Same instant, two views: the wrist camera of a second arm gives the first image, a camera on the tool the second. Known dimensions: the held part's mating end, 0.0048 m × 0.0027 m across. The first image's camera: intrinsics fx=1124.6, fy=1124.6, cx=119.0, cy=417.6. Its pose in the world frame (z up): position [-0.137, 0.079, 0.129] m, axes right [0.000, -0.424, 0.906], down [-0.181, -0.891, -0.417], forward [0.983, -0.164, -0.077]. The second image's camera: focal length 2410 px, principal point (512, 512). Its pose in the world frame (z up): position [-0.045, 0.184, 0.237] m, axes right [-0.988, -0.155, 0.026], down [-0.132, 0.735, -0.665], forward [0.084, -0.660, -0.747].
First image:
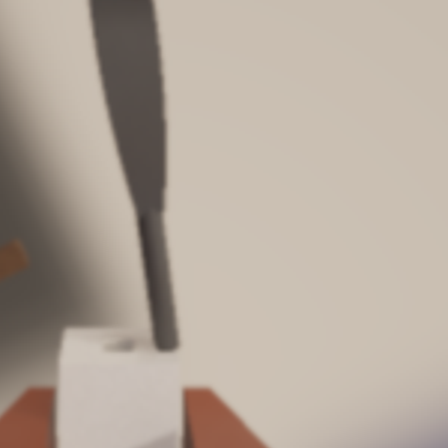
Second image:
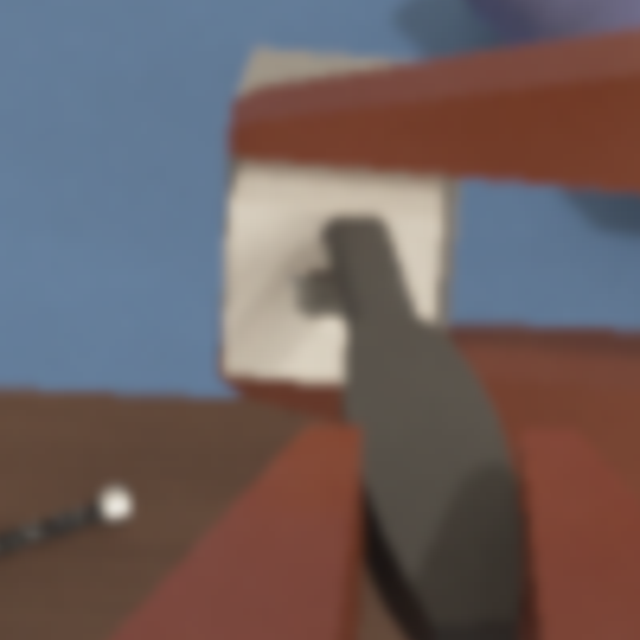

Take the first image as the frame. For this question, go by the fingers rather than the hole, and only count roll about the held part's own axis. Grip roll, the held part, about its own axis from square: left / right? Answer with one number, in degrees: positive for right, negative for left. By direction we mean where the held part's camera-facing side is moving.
-1
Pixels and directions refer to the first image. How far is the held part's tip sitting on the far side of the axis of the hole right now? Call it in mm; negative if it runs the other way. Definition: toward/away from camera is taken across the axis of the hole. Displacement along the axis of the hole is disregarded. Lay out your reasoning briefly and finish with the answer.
The first image: tip at (166, 343), hole at (119, 345)
The second image: tip at (355, 232), hole at (330, 298)
Let g be the gap along the axis, d the offset away from the first image's camera, and s the offset to the right in the first image
s ≈ 5.0 mm
In the first image it looks 0.2 mm out along the axis: 0.96 g + 0.27 d - 0.01 s = 0.2
In the second image it looks 1.0 mm across the axis (right is positive): -1.0 d - 0.06 s = 1.0
Solving: g = 0.6 mm, d = -1.3 mm
=> -1.3
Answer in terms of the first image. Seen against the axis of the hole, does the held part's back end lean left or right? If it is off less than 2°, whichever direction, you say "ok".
left
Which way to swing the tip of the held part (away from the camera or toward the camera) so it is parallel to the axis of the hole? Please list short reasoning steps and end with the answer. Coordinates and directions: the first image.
If it were straight, the held part would be seen about 75° from end-on
It's seen about 65° from end-on
Its back end leans 75 - 65 = 10° toward the camera, so its tip points away from the camera
=> toward
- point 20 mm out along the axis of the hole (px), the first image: (119, 155)
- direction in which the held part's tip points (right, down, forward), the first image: [0.14, 0.86, 0.48]
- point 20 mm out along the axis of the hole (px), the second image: (315, 402)
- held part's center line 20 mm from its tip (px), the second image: (397, 375)
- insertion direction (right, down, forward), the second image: [-0.02, -0.40, 0.92]
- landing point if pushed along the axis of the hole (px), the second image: (355, 229)
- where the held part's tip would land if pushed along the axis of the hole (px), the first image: (166, 348)
